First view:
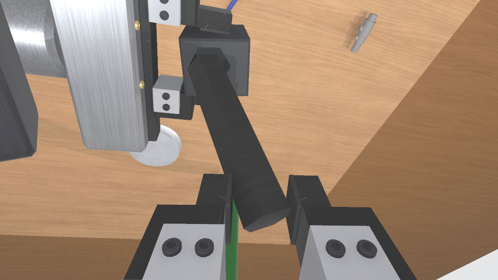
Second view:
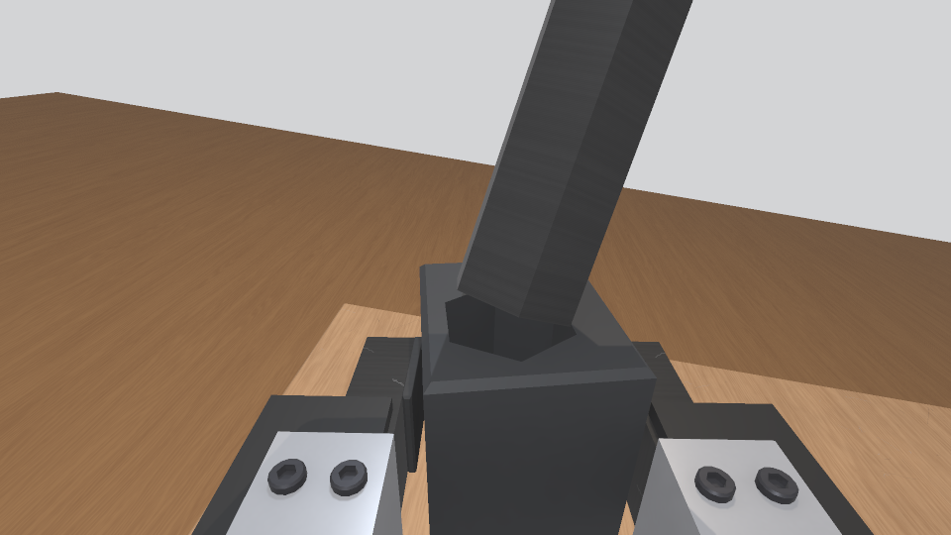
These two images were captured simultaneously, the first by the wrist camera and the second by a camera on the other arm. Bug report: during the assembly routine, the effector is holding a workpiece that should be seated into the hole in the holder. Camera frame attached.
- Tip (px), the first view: (206, 68)
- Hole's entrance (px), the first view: (210, 66)
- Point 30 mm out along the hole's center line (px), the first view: (208, 85)
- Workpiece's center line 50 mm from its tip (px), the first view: (234, 136)
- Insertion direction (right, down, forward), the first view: [-0.10, -0.57, 0.82]
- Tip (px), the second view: (510, 301)
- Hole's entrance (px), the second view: (507, 317)
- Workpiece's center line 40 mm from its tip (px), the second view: (596, 59)
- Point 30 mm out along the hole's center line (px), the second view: (517, 142)
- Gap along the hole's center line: 4.6 mm
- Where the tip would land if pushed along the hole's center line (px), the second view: (509, 324)
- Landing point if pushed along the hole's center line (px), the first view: (206, 65)
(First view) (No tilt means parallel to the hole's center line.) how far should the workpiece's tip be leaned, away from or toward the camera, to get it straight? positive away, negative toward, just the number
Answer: +18°
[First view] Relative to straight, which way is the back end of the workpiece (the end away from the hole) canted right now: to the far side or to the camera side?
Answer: Far side
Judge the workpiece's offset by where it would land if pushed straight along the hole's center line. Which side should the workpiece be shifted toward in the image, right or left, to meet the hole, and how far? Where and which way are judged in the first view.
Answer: Right, 2.1 mm
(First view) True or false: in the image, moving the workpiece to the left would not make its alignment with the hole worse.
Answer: False
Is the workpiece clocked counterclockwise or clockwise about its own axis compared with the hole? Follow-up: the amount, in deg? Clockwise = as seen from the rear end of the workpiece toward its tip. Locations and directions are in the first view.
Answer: Clockwise, 8°
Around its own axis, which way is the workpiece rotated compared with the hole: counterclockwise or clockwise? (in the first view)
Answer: Clockwise
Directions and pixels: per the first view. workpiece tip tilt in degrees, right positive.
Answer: -19
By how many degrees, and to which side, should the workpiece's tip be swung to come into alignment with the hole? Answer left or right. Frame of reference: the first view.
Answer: 19 degrees, right
